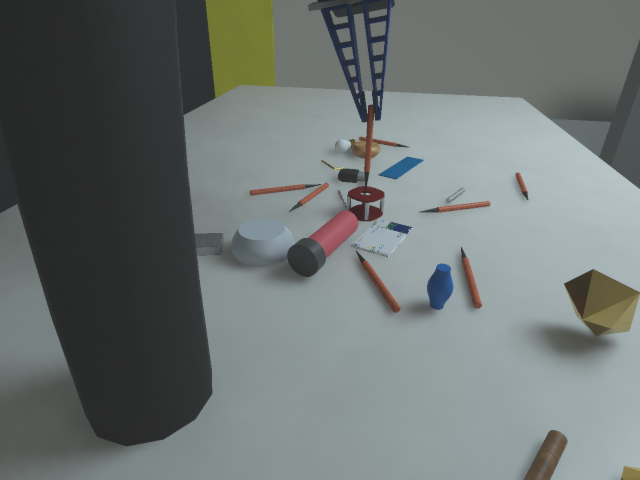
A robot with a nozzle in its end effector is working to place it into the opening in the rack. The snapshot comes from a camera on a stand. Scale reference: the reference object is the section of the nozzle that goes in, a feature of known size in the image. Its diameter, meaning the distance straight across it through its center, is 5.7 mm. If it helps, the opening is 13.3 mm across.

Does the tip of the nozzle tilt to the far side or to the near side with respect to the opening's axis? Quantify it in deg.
0°
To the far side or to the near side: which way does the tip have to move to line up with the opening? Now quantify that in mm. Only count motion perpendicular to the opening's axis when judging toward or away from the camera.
Unclear from this view: somewhere between 3 mm to the near side and 10 mm to the far side. A closer look or another angle would help.
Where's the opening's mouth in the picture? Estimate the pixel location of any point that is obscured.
(365, 192)
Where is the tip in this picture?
(365, 190)
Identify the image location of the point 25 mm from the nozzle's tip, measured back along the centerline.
(367, 170)
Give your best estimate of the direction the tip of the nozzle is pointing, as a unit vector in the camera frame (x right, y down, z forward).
[-0.02, 0.87, 0.49]
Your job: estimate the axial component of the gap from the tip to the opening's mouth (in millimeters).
3 mm
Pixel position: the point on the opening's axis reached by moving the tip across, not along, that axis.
(365, 190)
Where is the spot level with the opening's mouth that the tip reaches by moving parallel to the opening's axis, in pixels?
(365, 193)
